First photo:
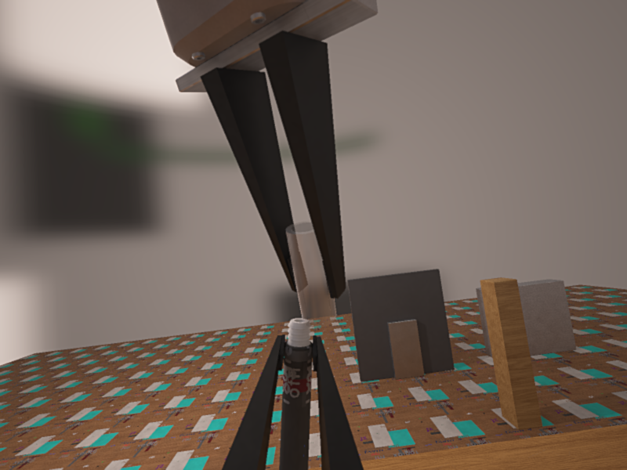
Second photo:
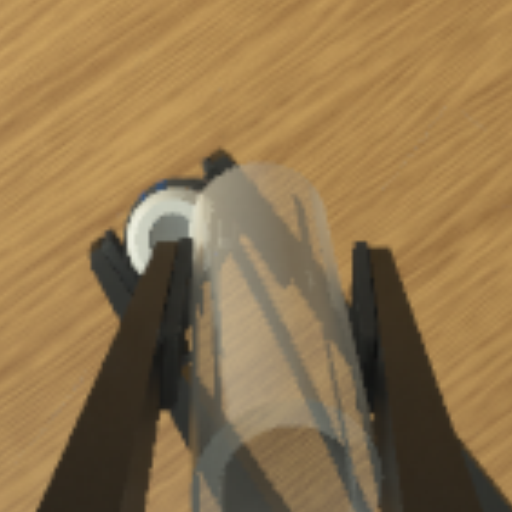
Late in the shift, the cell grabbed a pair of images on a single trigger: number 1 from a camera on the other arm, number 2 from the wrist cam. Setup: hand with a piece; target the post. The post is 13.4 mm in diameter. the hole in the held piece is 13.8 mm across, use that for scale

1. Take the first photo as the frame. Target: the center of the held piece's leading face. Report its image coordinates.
(319, 316)

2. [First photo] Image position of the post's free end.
(299, 320)

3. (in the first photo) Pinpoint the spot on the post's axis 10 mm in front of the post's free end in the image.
(300, 303)

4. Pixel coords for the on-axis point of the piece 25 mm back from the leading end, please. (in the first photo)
(313, 277)

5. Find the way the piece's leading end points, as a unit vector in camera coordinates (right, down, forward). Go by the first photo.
[0.14, 0.93, 0.35]

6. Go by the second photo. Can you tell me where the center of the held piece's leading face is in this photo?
(258, 226)

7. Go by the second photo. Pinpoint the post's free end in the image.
(171, 237)

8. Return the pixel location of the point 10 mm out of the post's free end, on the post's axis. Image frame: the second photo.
(165, 241)

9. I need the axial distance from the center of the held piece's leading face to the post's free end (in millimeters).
4.2

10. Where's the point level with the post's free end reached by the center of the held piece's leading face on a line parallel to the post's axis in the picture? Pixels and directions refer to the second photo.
(258, 225)

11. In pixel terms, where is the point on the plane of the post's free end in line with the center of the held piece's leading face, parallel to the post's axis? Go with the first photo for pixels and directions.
(319, 324)

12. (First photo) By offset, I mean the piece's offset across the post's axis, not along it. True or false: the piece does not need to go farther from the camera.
False

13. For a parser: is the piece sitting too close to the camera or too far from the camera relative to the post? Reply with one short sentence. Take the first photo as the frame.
It is too close to the camera.

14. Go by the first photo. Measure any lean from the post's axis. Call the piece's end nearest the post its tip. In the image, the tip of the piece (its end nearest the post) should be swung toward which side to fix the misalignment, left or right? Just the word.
left

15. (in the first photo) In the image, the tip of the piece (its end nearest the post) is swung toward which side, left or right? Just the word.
right

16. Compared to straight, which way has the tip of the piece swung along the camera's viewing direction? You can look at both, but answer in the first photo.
Away from the camera

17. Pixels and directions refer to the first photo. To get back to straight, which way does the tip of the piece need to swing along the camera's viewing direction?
Toward the camera

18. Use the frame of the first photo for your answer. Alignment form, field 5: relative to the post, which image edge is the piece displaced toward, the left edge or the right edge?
Right edge

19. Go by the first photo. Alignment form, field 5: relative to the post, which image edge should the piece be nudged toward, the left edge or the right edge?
Left edge
